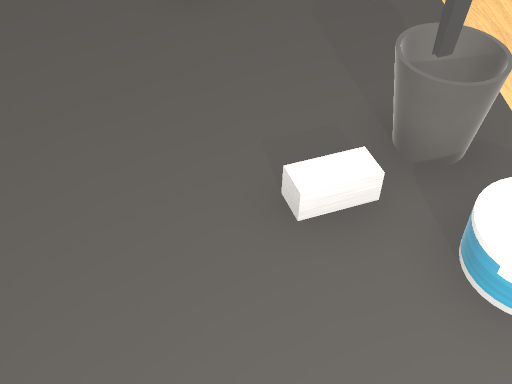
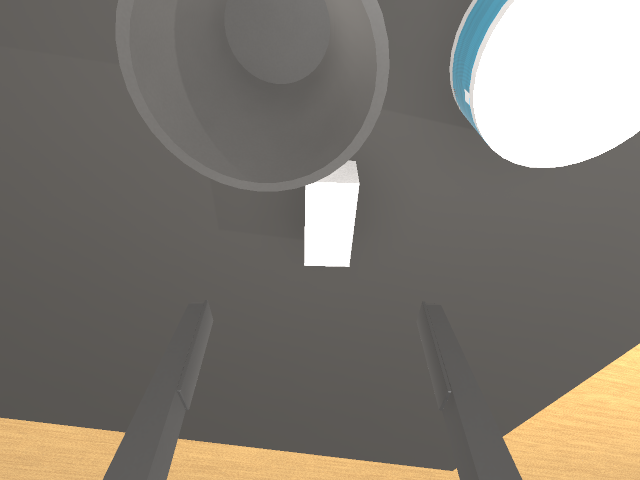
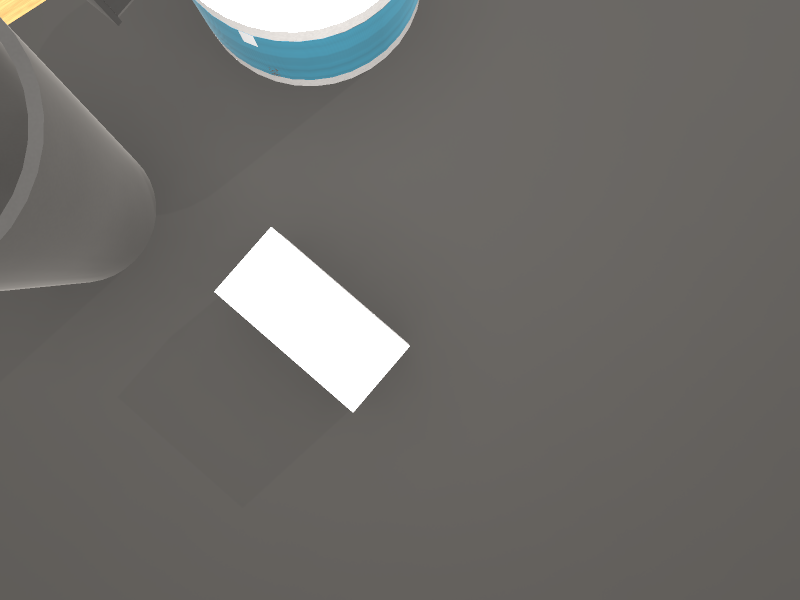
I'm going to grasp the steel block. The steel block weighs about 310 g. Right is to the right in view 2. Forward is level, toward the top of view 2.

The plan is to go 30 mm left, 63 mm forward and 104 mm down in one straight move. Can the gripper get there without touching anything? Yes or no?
No
